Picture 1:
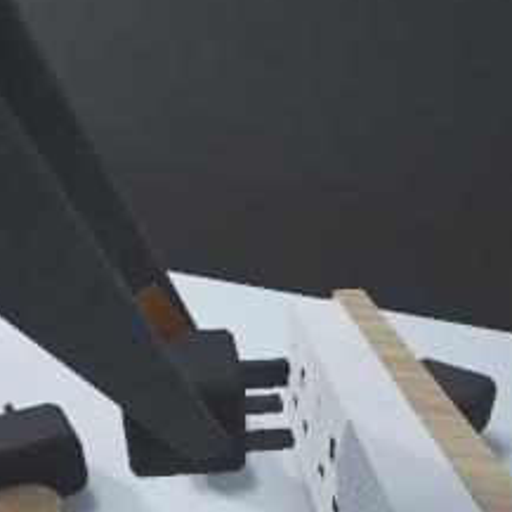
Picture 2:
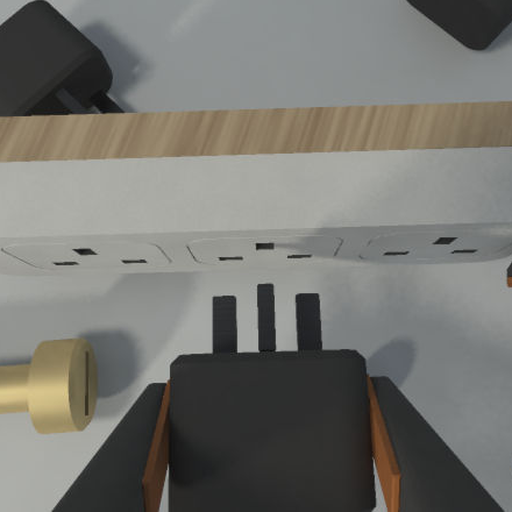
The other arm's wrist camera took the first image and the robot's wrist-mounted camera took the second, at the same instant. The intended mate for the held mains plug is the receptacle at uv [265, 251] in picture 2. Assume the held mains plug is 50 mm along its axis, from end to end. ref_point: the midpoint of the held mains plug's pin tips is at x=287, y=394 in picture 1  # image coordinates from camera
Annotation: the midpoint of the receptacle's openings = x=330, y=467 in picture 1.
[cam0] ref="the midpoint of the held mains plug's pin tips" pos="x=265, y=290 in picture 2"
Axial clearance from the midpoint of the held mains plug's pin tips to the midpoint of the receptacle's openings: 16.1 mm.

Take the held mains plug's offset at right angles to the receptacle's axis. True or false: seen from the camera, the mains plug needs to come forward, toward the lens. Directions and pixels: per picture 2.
False

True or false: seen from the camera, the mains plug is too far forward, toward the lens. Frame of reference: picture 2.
True

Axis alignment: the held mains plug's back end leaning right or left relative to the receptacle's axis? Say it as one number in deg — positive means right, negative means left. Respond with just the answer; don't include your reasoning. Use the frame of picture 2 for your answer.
0

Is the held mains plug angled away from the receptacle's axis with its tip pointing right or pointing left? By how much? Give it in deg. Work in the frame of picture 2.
0 degrees

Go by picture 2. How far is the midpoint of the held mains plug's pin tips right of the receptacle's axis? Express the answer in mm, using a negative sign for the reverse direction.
-0.2
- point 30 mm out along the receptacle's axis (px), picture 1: x=245, y=473
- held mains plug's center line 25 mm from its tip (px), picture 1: x=209, y=398
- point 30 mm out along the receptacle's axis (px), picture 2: x=268, y=352
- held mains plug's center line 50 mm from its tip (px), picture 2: x=272, y=509
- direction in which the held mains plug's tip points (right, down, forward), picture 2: [-0.03, -0.96, 0.28]
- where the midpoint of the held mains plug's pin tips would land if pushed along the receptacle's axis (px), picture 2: x=263, y=228
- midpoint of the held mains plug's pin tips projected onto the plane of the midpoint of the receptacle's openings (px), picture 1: x=337, y=390

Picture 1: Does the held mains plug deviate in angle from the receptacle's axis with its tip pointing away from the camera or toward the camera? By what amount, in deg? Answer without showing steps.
0 degrees
